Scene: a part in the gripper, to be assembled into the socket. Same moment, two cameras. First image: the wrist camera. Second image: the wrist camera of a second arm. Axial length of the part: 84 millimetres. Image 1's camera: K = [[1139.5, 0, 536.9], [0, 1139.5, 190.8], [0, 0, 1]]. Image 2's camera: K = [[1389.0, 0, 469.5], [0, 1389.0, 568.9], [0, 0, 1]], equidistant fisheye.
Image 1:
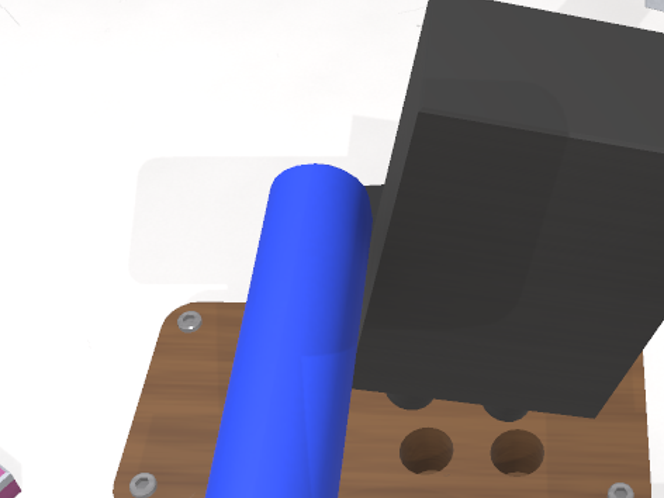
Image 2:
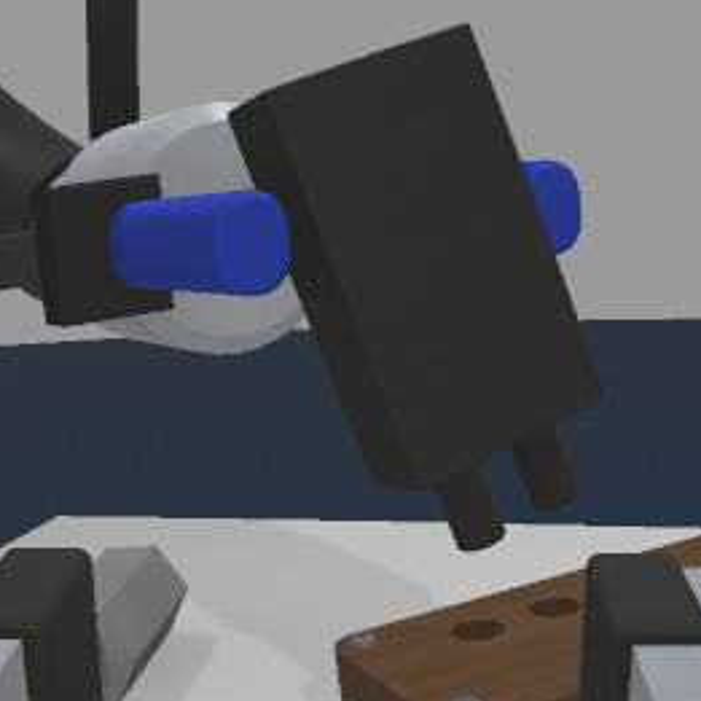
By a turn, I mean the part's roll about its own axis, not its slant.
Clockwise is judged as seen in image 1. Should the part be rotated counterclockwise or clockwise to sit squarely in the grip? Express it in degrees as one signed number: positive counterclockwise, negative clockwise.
1

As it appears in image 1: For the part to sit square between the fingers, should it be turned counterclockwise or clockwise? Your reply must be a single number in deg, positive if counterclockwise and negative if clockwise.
1
